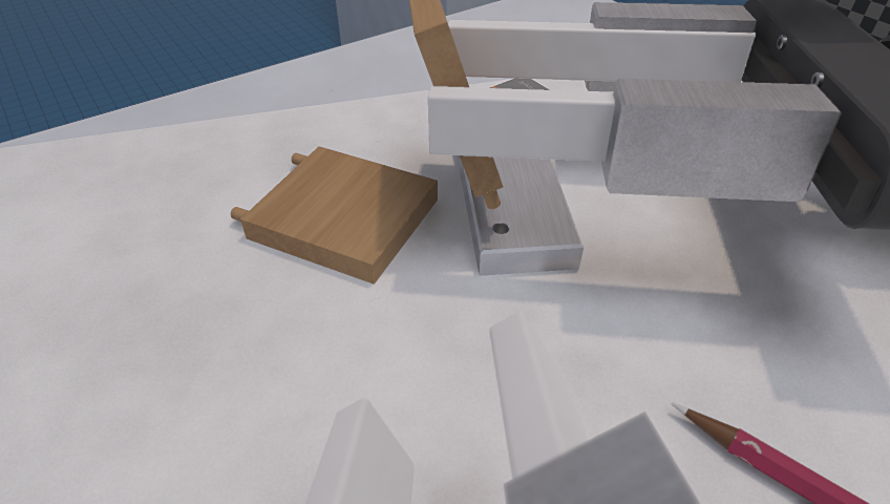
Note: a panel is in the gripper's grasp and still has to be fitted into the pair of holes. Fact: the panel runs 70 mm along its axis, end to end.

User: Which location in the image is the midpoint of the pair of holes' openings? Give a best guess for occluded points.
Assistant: [492, 193]
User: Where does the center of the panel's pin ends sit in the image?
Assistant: [486, 180]
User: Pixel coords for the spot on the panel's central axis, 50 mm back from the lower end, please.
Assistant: [445, 63]
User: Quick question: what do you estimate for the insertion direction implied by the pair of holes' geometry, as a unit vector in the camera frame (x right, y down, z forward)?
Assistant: [-0.01, 0.71, 0.70]
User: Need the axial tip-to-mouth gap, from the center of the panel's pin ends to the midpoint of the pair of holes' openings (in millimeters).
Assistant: 7.0 mm
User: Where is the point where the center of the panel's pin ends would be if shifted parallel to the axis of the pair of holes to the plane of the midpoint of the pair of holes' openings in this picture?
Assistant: [485, 194]
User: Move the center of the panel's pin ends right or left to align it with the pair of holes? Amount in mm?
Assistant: Right, 2.7 mm
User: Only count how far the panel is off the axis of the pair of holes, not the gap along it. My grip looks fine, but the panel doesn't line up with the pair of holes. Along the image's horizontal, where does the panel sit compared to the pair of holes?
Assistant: To the left of it.
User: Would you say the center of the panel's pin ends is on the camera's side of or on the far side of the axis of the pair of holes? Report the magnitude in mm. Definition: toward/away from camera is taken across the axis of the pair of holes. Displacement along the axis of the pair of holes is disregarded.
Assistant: Camera's side, 0.5 mm
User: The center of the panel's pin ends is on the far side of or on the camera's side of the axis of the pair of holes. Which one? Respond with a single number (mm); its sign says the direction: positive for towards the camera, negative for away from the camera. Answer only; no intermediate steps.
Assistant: 0.5
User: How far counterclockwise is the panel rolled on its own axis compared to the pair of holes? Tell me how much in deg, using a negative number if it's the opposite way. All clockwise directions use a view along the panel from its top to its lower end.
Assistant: 0.9
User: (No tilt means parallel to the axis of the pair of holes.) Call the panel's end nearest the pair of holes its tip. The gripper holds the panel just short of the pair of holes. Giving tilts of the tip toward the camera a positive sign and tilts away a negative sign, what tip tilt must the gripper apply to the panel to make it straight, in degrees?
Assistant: -7.2°
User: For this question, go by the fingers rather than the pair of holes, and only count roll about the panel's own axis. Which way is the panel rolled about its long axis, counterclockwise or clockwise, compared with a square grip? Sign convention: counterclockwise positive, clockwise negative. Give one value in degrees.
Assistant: 11.2
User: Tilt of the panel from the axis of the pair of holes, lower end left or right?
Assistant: Right
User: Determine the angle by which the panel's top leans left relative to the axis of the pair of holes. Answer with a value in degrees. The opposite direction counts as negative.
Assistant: 20.3
